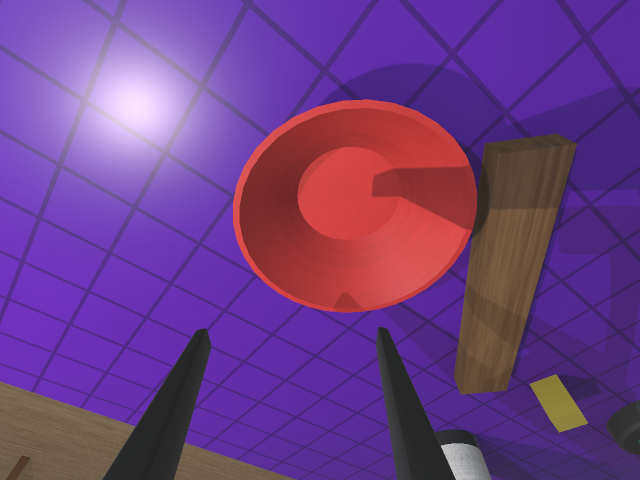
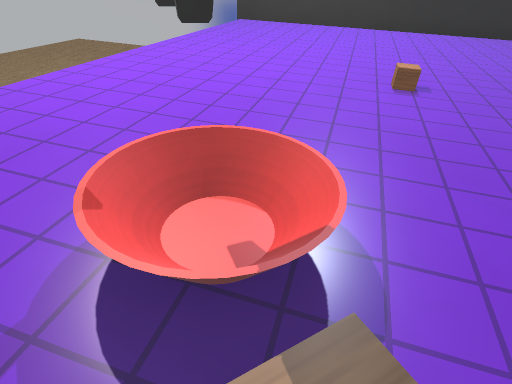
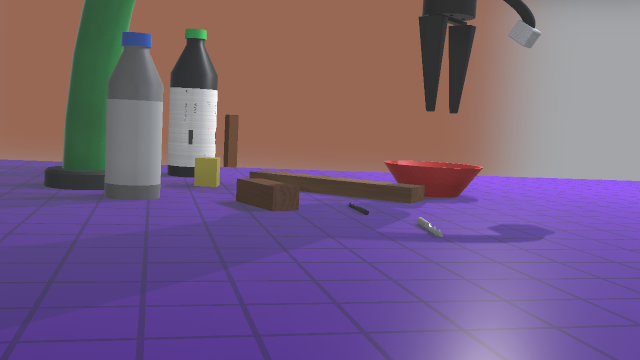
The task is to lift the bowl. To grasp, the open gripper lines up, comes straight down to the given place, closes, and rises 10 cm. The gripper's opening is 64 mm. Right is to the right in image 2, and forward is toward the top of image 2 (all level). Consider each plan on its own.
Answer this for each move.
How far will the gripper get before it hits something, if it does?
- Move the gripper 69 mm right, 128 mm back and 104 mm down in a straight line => About 139 mm
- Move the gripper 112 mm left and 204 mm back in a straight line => All the way
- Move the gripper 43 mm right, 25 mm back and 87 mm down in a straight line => About 96 mm
